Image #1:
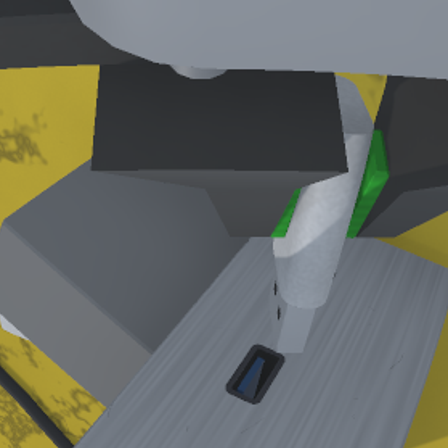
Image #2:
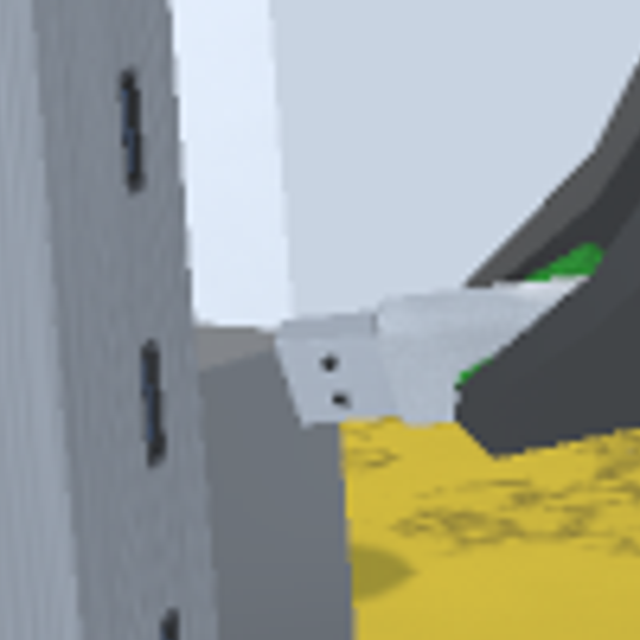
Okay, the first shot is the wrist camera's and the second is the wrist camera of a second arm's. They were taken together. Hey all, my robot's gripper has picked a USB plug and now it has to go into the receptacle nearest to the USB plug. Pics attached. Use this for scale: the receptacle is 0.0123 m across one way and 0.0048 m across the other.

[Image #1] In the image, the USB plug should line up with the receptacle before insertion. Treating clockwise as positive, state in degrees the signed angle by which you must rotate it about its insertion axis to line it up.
+29°
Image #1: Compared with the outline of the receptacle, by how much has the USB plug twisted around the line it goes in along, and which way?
Anticlockwise, 29°.
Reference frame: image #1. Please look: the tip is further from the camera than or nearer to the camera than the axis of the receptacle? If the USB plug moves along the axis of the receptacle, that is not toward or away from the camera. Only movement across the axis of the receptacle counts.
nearer
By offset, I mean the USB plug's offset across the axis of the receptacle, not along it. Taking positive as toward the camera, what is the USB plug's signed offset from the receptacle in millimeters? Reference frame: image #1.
+4.7 mm
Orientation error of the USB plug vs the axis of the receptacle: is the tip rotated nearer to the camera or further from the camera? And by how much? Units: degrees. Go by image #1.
5 deg further
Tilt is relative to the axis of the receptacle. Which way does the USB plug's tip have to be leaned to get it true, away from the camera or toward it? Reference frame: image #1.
Toward
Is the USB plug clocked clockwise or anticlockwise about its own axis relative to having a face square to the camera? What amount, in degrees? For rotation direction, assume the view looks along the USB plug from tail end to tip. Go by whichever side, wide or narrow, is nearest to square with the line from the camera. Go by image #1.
17 deg anticlockwise
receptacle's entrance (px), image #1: [256, 373]
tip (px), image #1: [285, 325]
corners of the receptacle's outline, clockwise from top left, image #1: [257, 348], [280, 358], [254, 399], [230, 388]
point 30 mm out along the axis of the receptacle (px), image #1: [289, 245]
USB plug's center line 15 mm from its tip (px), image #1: [302, 257]
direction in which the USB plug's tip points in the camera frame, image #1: [-0.06, 0.72, 0.69]
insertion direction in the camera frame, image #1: [-0.10, 0.77, 0.63]
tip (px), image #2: [290, 372]
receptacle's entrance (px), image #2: [152, 403]
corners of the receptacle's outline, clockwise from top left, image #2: [142, 354], [154, 347], [162, 451], [150, 460]
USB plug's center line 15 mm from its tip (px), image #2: [418, 360]
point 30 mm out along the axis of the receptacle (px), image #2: [404, 400]
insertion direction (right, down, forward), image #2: [-0.95, 0.06, 0.31]
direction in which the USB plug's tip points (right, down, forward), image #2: [-0.94, 0.14, 0.31]
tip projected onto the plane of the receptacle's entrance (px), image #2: [140, 375]
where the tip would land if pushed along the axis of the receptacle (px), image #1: [264, 395]
